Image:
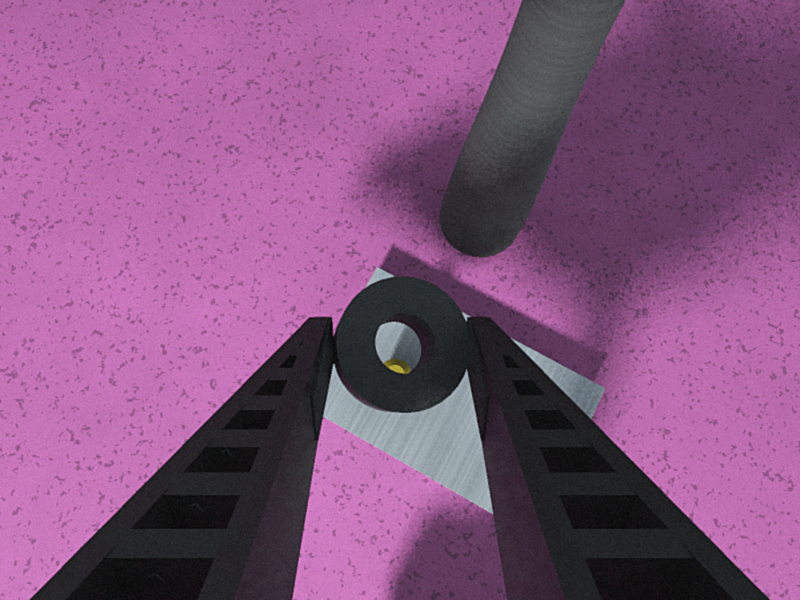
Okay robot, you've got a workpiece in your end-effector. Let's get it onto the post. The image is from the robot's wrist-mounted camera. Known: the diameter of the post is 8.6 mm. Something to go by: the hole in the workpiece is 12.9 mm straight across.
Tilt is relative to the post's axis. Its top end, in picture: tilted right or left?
right

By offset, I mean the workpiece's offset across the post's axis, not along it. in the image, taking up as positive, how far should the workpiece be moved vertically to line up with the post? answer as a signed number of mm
-5.0 mm

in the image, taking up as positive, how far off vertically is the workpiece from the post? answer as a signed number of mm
+5.0 mm

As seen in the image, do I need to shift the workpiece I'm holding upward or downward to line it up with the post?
downward
